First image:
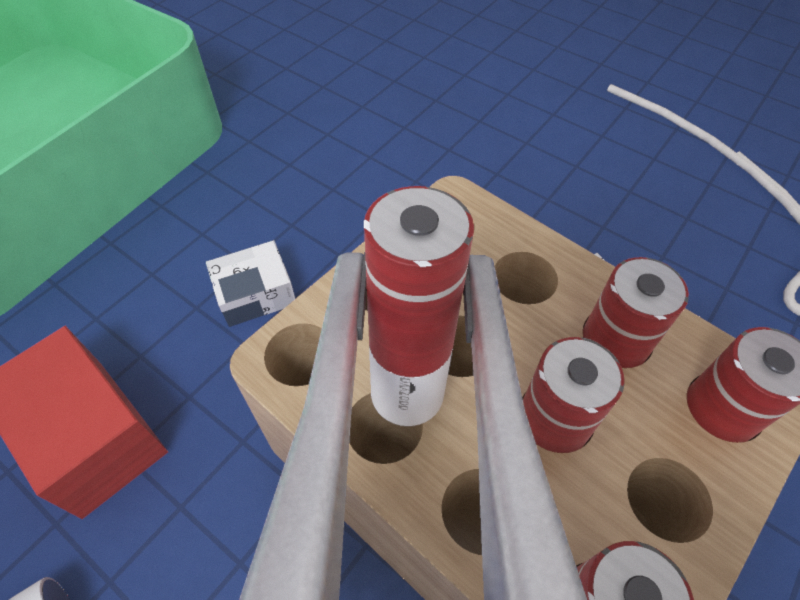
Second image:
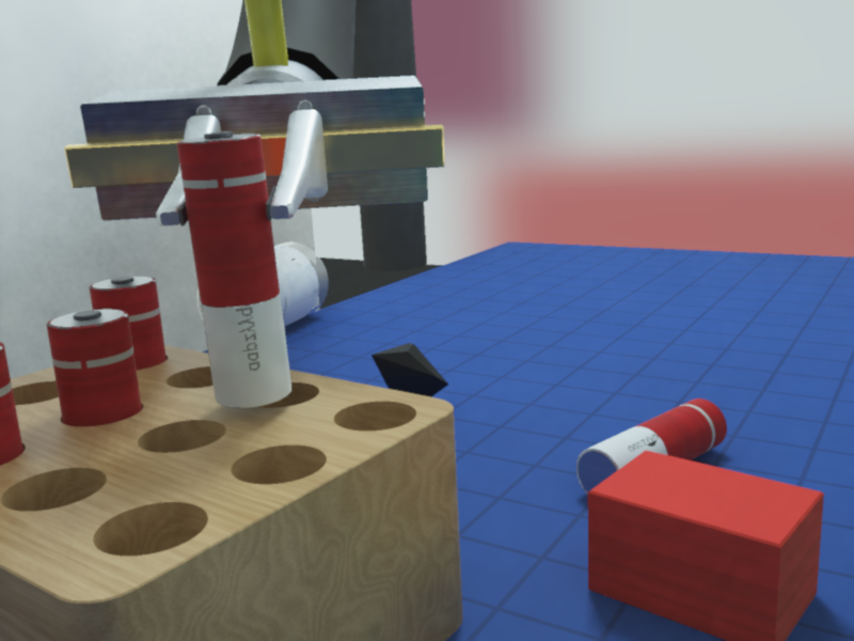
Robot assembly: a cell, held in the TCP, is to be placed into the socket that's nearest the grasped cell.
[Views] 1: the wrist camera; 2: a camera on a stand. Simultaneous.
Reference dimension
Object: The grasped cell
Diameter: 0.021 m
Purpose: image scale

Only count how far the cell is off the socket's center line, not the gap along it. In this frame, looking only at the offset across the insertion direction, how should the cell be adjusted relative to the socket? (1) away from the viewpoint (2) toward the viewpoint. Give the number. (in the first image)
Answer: 2
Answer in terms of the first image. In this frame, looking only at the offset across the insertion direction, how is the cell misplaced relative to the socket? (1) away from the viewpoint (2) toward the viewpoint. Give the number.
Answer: 1
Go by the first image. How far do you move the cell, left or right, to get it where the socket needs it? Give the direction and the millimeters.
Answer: 6.8 mm left
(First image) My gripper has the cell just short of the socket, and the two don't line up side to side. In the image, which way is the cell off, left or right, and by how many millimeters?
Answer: Right, 6.8 mm
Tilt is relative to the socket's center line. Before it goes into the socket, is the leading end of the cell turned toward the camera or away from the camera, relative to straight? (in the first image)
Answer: toward
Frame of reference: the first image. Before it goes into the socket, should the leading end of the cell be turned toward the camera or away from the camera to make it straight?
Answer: away
